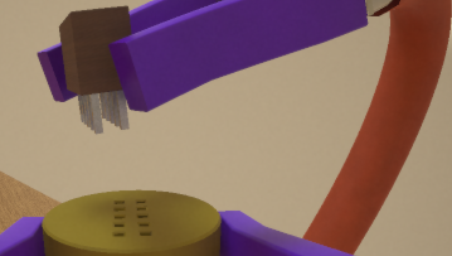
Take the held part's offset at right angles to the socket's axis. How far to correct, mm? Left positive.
-8 mm
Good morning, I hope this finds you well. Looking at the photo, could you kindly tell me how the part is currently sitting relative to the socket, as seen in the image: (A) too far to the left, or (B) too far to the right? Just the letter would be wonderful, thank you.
A
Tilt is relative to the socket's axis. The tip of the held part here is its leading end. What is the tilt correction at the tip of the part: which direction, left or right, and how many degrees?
Left, 5°
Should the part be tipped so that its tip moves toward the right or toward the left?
Its tip should move toward the left.
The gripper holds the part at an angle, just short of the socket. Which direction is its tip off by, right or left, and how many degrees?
Right, 5 degrees
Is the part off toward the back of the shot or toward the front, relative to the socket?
Toward the back
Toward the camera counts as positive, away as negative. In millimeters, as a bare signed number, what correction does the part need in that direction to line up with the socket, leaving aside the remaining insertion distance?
7
